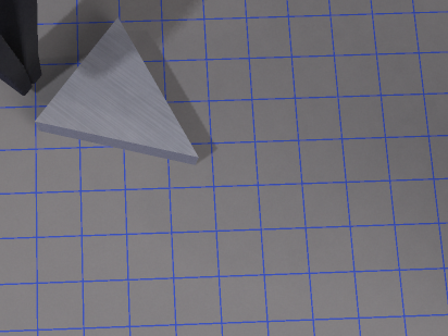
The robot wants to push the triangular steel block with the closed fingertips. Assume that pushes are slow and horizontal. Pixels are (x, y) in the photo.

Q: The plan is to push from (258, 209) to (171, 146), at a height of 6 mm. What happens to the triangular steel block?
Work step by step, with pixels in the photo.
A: In the photo, it goes mostly left.
The center of mass is at (117, 103).
The push's line passes through the center of mass.
Pushing left, through the center of mass, slides it with almost no turn.
Answer: It slides along with almost no turn.
